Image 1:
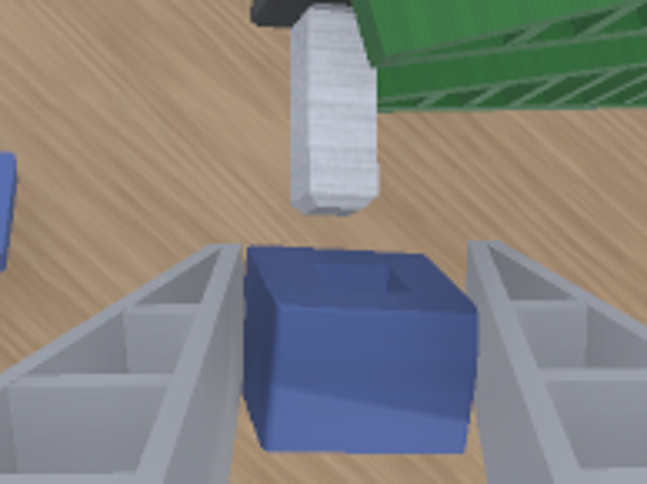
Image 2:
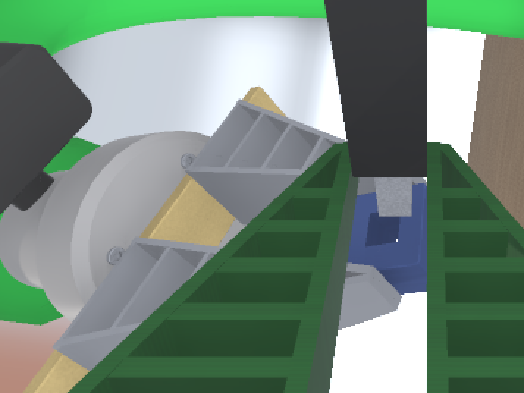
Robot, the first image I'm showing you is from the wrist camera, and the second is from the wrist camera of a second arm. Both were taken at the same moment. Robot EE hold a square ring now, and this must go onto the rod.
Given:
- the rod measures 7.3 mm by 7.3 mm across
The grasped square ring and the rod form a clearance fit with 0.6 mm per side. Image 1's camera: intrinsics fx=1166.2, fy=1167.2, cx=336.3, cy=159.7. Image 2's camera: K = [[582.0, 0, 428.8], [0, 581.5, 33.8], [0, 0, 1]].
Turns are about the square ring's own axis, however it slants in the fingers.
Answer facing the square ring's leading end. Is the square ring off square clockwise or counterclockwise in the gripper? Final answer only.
Counterclockwise

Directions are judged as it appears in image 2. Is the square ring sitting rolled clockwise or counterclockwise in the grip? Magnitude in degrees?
Counterclockwise, 13.5°
